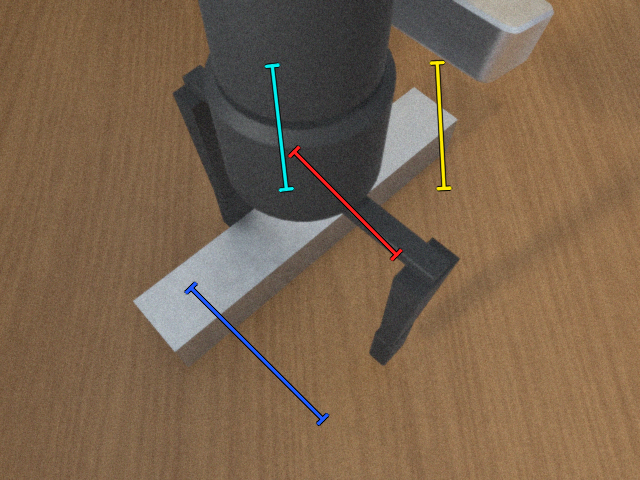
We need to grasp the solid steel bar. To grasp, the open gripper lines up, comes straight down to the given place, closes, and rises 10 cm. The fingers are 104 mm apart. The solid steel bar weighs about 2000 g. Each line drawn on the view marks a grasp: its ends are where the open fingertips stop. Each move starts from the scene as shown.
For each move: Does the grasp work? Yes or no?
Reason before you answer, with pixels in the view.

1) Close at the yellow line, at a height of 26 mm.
Open fingertips: (444, 188) and (437, 62)
Way in: clear.
The fingers overlap it by 6 mm from their tips.
They meet a corner or a slope.
That's too steep for friction to hold.
Answer: No

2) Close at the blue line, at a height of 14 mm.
Open fingertips: (191, 288) and (322, 419)
Way in: a finger hits the solid steel bar at (194, 264).
Answer: No
